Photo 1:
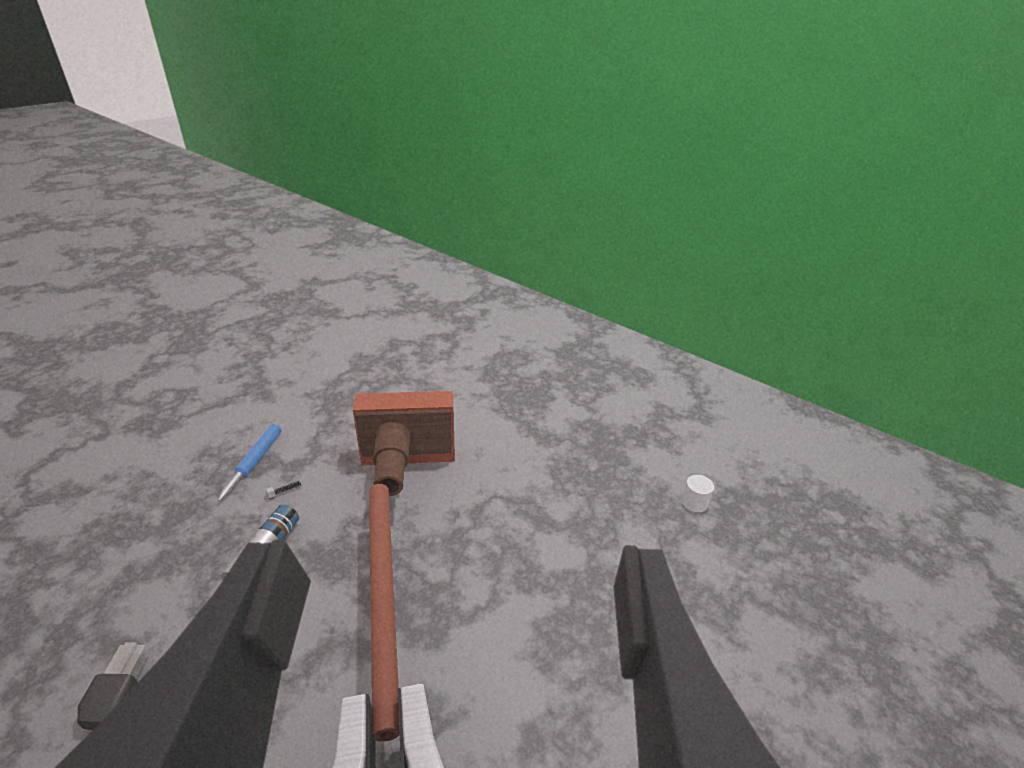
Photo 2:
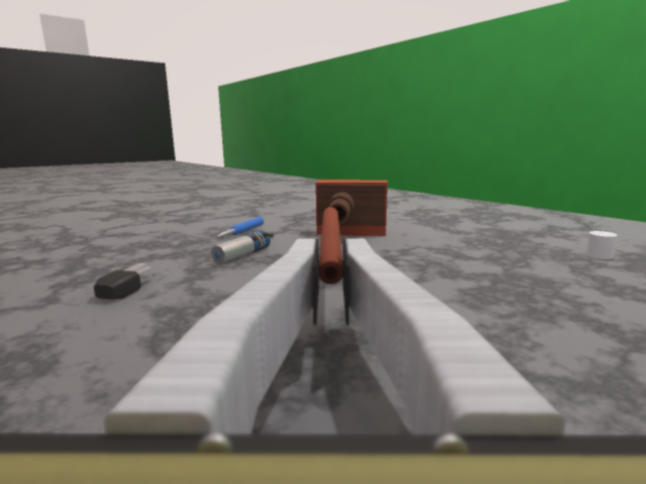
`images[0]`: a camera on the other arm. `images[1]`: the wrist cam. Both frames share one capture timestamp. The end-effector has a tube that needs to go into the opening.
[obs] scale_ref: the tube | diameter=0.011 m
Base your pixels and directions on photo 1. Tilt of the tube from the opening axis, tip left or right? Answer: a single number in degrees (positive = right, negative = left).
-5.9
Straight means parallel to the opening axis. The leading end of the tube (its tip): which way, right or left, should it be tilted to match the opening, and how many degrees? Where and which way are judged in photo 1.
Right, 5.9°
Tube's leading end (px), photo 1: (378, 490)
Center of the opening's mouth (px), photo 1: (388, 486)
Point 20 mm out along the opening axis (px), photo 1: (385, 513)
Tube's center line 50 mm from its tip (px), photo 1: (381, 563)
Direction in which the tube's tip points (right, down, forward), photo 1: [-0.20, -0.58, 0.79]
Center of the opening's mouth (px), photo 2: (337, 214)
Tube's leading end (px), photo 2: (330, 214)
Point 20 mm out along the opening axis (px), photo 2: (335, 219)
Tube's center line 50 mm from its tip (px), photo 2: (330, 229)
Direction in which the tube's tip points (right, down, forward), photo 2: [0.02, -0.26, 0.97]
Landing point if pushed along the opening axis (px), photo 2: (331, 213)
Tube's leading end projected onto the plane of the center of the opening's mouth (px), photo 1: (379, 486)
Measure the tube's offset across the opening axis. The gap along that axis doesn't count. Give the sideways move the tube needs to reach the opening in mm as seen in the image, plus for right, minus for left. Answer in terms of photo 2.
+5 mm
